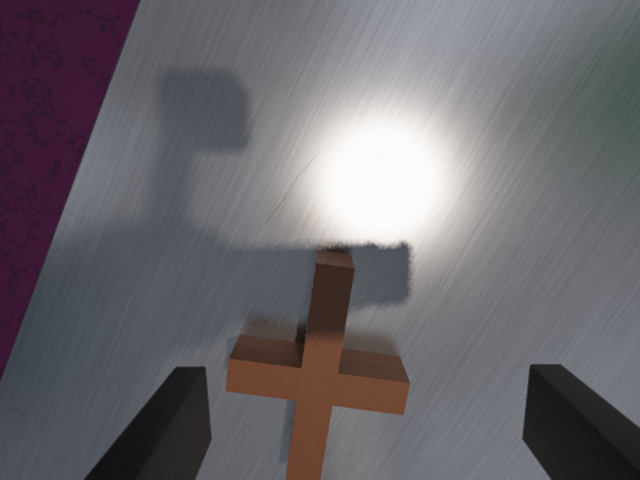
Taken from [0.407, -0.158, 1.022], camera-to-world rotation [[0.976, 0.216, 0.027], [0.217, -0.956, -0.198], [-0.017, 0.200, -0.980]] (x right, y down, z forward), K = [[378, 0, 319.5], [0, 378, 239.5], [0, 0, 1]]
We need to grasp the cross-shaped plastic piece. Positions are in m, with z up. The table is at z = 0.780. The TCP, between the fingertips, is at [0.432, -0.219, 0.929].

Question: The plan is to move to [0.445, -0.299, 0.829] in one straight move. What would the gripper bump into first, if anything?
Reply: Nothing

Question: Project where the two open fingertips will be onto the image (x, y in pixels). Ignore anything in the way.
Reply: [261, 420] and [412, 419]

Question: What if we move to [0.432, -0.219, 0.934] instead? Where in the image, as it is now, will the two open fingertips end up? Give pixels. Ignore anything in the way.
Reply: [203, 415] and [534, 413]

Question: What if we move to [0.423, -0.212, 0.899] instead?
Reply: [212, 326] and [461, 324]
